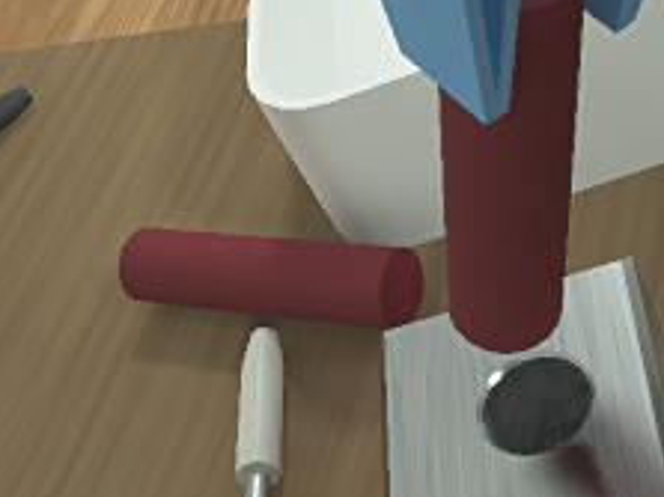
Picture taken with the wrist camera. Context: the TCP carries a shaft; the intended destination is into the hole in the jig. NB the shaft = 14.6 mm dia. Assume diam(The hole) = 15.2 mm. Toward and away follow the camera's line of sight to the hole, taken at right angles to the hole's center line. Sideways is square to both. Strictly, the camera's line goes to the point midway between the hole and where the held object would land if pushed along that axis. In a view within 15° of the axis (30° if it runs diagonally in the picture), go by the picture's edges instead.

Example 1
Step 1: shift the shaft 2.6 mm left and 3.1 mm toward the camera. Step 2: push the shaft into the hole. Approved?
Not yet. Tilt the shaft's back end 14.9 degrees left and 14.8 degrees away from the camera, pivoting on its leading end. Then make that move, and push it straight in.
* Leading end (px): [505, 303]
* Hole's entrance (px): [535, 401]
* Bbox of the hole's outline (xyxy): [480, 353, 590, 451]
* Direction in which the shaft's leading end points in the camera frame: [0.01, 0.66, 0.75]
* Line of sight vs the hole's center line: 39.5 degrees
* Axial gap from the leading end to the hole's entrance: 15.8 mm
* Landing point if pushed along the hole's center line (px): [543, 375]
